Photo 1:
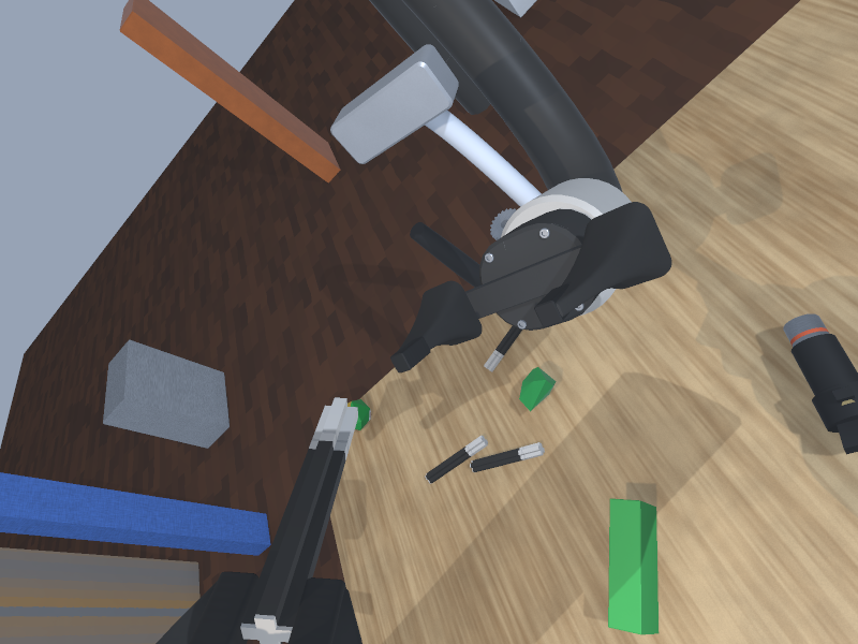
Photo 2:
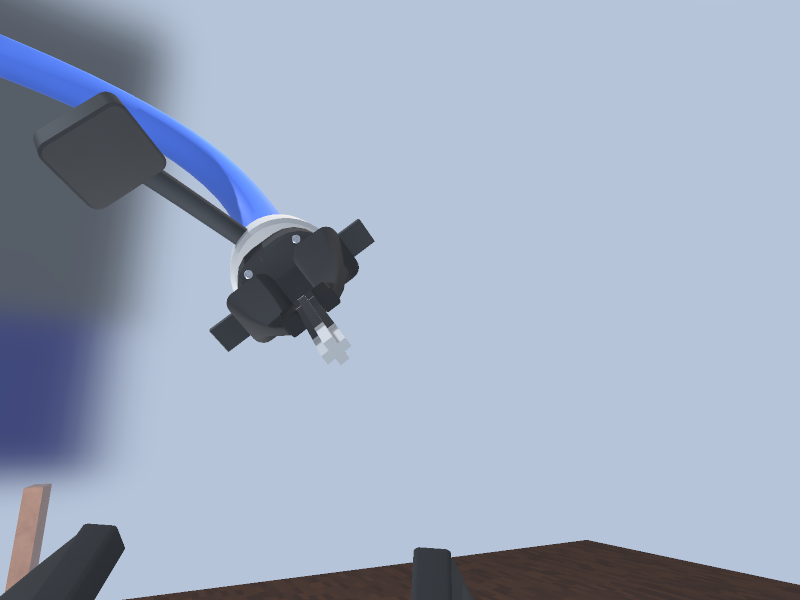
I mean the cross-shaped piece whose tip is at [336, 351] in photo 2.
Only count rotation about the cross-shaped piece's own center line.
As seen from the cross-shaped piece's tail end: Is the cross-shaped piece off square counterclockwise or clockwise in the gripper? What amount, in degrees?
0°
